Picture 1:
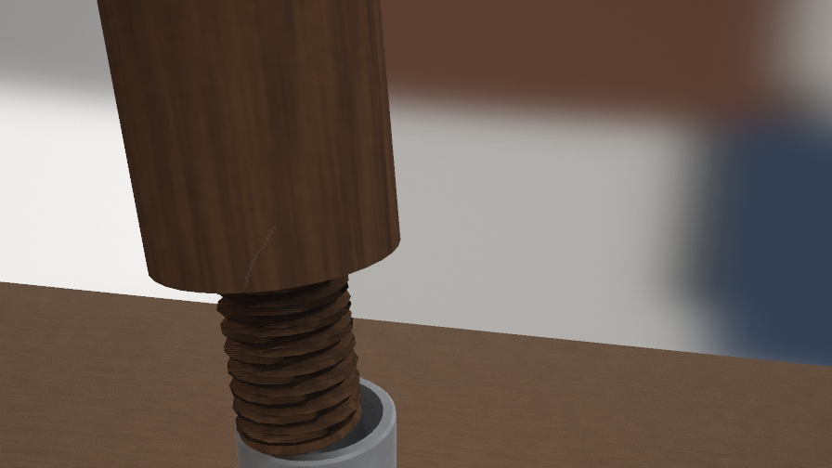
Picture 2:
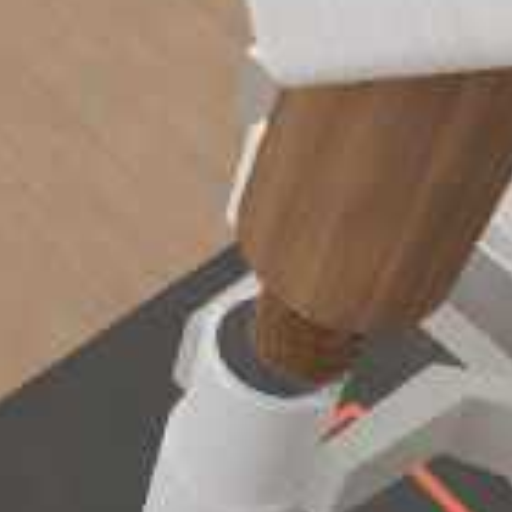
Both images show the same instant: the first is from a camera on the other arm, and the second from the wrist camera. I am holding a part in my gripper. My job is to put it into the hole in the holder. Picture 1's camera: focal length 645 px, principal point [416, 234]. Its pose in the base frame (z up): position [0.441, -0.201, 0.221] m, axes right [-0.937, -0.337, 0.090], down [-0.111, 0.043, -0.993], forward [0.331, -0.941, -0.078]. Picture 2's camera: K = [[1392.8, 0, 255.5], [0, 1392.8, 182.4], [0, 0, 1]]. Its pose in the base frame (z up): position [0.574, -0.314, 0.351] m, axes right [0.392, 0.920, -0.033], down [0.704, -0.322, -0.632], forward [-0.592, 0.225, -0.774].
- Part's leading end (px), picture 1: [301, 420]
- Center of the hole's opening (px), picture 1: [316, 411]
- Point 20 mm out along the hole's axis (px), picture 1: [309, 269]
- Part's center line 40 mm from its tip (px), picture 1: [258, 99]
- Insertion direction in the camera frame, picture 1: [0.00, 0.95, 0.31]
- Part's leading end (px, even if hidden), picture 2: [302, 338]
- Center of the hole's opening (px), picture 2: [278, 345]
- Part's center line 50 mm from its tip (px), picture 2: [414, 88]
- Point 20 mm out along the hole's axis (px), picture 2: [311, 248]
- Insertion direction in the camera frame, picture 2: [-0.20, 0.69, 0.69]
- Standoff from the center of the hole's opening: 0.7 mm
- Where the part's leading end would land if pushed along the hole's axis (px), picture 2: [301, 342]
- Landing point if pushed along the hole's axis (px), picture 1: [301, 425]
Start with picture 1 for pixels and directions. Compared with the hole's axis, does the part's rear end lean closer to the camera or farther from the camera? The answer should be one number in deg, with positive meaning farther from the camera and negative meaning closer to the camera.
3
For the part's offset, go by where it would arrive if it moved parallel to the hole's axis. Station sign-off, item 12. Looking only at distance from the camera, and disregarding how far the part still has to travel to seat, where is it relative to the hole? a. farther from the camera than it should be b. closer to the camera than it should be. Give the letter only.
b
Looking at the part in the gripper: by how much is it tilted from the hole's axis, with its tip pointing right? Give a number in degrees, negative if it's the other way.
4
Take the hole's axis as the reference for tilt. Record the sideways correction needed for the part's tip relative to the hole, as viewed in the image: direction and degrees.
Left, 4°
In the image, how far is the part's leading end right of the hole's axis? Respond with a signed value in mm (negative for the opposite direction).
-2.0
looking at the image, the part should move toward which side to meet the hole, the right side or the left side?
the right side
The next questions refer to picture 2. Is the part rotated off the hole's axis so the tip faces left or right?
Left
